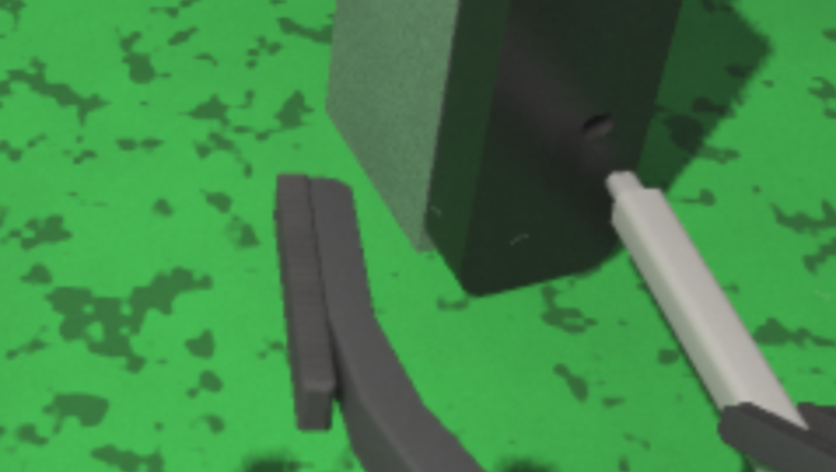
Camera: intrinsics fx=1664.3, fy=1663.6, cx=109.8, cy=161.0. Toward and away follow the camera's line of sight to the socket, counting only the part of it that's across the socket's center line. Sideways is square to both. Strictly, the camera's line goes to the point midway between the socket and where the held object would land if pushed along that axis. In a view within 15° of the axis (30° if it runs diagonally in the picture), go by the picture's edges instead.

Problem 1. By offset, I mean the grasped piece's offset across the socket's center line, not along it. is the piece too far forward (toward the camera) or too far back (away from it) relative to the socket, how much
too far back, 13 mm

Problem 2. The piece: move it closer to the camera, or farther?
Closer

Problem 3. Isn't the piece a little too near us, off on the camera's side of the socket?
No

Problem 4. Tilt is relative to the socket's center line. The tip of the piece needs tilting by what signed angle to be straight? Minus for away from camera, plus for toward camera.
+11.7°

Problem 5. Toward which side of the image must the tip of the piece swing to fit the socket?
Left

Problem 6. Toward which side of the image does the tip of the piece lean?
Right
